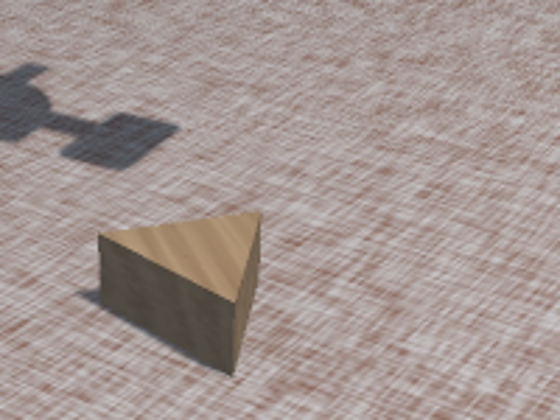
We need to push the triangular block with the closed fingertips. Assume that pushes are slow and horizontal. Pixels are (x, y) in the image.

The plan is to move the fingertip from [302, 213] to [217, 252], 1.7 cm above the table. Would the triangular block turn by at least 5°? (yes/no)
yes
